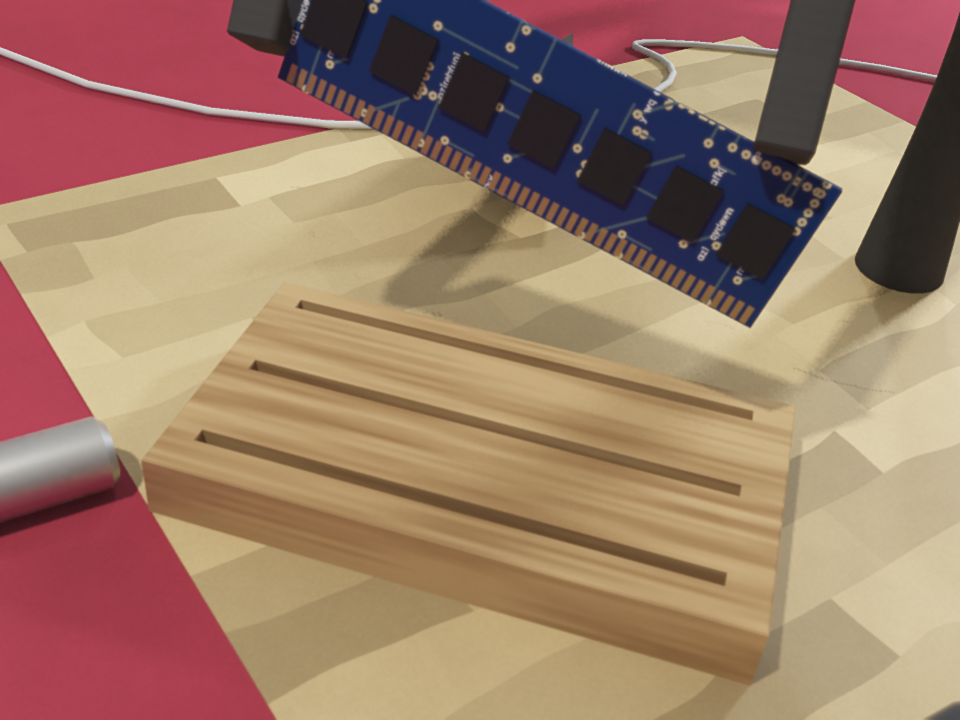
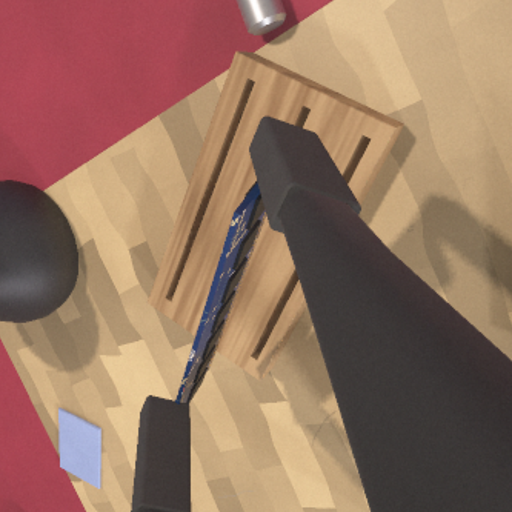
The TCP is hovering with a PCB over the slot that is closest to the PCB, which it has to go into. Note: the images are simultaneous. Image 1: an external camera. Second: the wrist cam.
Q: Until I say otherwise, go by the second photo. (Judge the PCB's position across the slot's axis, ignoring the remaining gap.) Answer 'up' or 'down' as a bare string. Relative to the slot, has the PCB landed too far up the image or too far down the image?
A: up
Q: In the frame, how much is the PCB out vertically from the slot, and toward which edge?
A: 5.4 mm, toward the top edge
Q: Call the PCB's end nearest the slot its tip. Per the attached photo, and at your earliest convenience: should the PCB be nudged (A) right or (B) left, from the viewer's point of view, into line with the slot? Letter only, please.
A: A
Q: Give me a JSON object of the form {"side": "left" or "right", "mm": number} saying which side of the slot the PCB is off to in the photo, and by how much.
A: {"side": "left", "mm": 5.7}
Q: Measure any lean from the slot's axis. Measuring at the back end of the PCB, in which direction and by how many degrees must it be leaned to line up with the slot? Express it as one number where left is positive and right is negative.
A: +2°
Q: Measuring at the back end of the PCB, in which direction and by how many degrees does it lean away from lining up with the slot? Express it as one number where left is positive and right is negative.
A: -2°
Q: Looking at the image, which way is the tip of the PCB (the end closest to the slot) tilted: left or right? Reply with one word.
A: left
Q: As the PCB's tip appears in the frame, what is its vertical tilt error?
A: Tip tilted up
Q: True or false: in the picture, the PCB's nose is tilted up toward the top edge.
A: True
